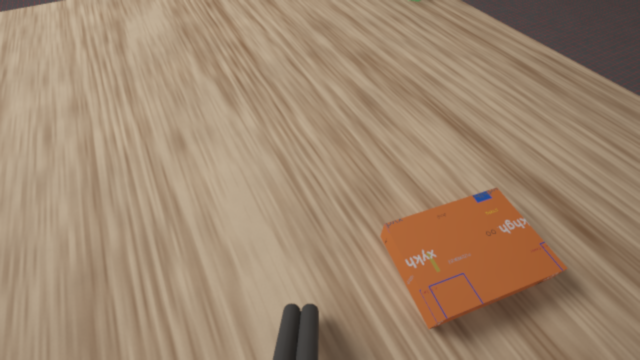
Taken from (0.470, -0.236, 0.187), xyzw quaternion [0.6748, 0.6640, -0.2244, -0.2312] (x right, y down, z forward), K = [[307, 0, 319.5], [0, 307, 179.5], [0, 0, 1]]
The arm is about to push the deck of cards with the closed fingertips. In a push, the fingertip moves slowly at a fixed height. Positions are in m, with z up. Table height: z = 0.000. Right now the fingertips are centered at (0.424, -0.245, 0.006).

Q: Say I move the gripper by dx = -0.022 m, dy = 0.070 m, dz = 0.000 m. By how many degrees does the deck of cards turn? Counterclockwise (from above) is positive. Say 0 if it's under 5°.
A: 0

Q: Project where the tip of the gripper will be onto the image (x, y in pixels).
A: (416, 271)

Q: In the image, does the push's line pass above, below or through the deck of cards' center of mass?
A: Through it

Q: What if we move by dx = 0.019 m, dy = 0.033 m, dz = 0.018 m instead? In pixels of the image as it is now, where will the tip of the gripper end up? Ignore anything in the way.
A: (367, 343)
